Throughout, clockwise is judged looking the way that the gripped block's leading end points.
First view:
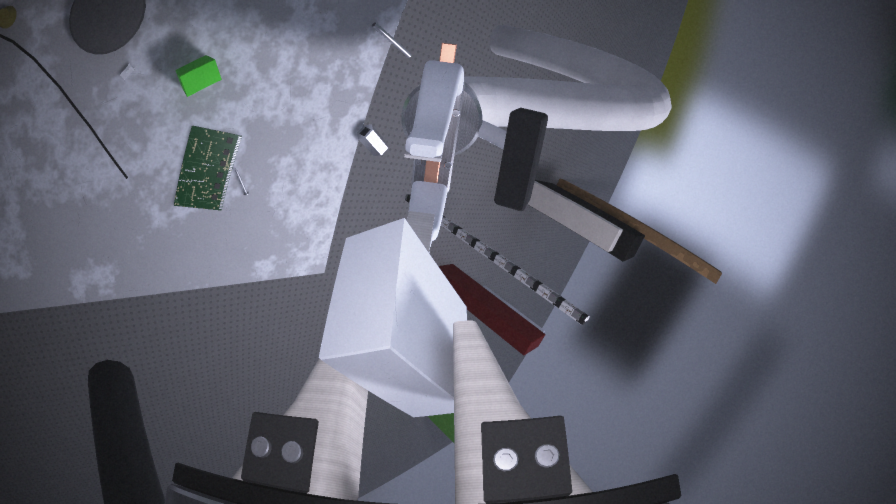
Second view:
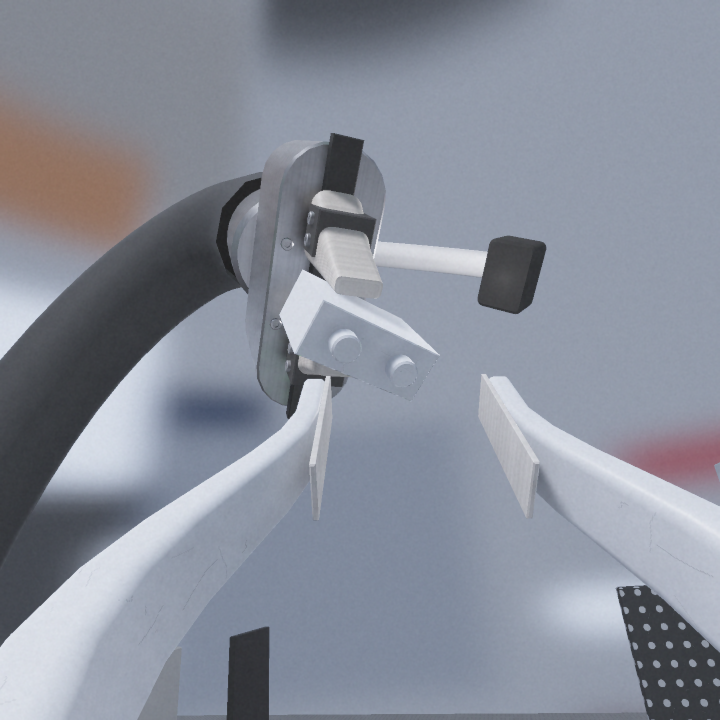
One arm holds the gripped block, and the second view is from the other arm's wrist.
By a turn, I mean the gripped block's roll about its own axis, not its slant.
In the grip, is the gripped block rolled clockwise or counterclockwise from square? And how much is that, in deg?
19° counterclockwise
